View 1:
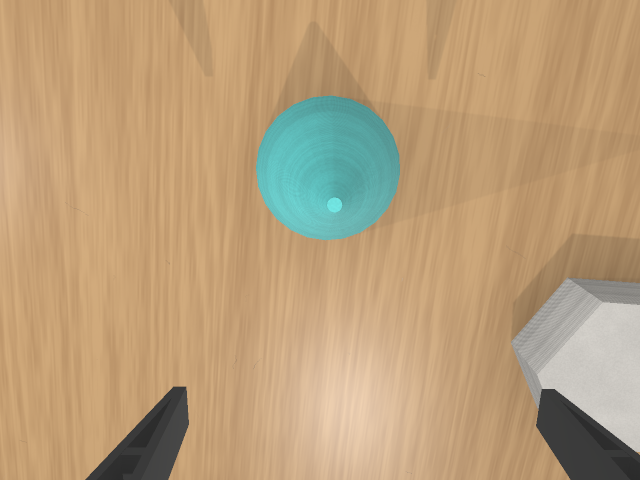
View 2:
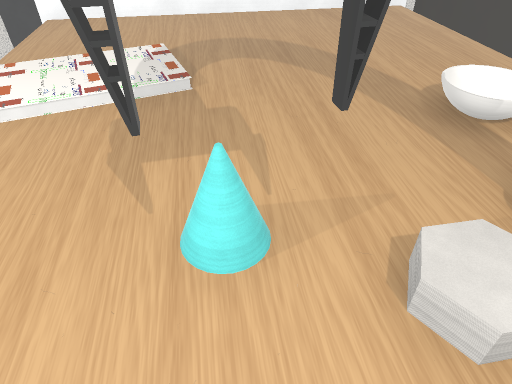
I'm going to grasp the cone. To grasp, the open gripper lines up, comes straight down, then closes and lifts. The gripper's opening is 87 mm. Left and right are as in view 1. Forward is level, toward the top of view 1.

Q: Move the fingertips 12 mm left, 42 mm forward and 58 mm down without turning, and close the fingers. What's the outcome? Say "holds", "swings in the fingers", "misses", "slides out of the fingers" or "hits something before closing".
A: holds

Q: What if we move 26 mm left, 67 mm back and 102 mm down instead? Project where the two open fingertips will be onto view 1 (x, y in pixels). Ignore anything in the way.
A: (196, 400) and (375, 402)

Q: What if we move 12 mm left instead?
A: (137, 405) and (489, 407)

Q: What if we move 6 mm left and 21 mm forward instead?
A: (155, 326) and (523, 329)

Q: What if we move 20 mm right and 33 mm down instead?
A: (278, 342) and (555, 344)
